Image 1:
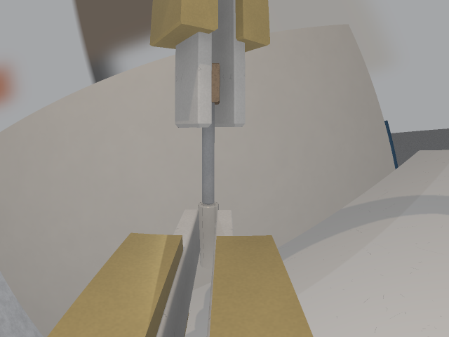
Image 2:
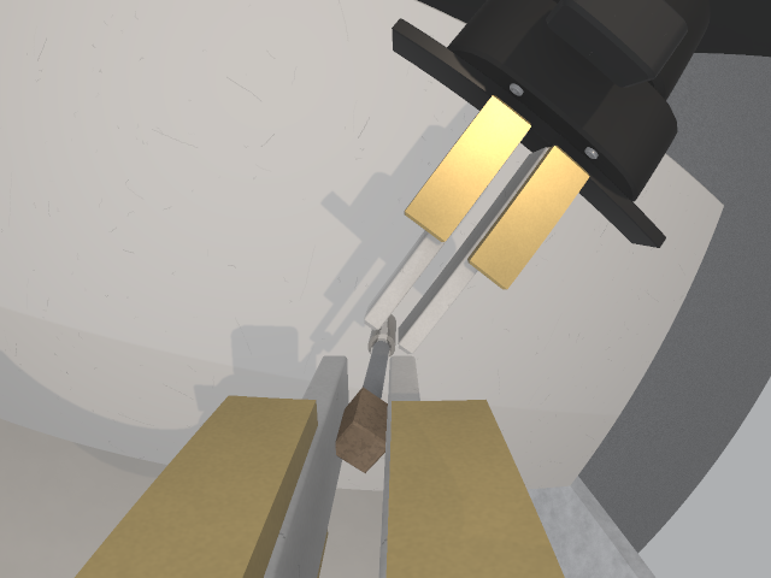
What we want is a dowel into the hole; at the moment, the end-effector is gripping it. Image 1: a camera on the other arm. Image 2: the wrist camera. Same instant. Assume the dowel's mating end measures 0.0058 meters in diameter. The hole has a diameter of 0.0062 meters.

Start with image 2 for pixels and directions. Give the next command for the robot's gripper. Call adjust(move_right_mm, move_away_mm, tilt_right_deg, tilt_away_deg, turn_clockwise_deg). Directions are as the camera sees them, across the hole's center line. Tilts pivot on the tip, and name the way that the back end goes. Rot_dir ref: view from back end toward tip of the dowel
adjust(0.0, -0.1, 1, -2, 0)
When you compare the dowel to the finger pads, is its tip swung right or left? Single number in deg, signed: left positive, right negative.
-2
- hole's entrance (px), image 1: (208, 203)
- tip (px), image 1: (208, 203)
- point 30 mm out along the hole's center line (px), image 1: (207, 140)
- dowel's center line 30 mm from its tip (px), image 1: (208, 139)
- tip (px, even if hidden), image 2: (381, 347)
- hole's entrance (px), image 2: (381, 347)
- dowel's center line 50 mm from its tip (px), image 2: (366, 416)
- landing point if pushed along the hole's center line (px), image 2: (381, 347)
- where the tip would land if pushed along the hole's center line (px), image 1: (208, 203)
